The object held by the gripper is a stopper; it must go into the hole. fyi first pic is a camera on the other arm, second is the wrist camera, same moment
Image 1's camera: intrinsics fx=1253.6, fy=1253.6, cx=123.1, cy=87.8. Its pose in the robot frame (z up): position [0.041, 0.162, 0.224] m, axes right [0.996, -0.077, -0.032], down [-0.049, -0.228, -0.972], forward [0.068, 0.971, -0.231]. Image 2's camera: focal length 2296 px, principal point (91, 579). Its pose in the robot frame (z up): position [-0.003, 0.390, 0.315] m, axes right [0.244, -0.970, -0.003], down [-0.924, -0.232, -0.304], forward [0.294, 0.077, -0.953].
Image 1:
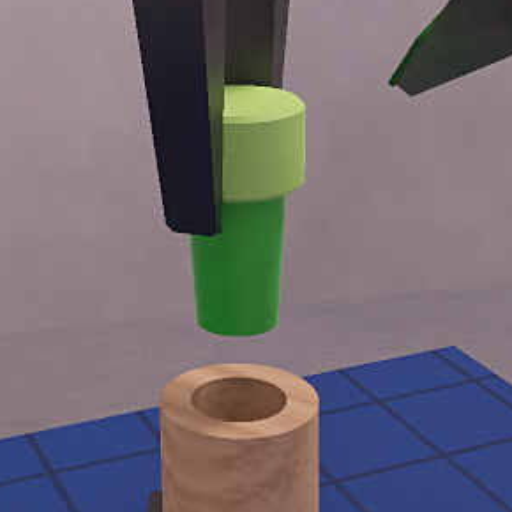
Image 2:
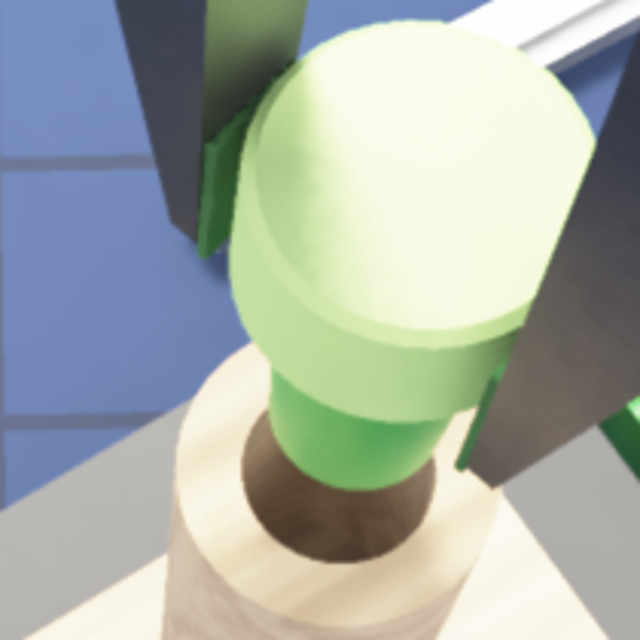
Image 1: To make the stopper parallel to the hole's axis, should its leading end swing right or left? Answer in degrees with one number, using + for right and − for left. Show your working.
Leading end at (237, 319)
30 mm back along its center line: (235, 172)
If it were straight, that would be at (235, 172)
The difference has a component of 0.0 px left
At about 5.3 px/mm, that's 0.0 / 5.3 = 0.0 mm
Its top leans asin(0.0 / 30) = 0° that way
Answer: 0
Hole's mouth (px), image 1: (238, 398)
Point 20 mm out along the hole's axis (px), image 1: (237, 304)
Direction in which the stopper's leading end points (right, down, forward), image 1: [0.03, 0.97, 0.23]
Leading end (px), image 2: (357, 406)
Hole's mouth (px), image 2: (338, 471)
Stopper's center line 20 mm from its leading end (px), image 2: (383, 313)
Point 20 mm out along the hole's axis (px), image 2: (361, 392)
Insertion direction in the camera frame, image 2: [0.00, 0.30, 0.95]
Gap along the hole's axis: 16.9 mm
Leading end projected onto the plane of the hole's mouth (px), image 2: (338, 472)
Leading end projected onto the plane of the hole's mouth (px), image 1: (238, 398)
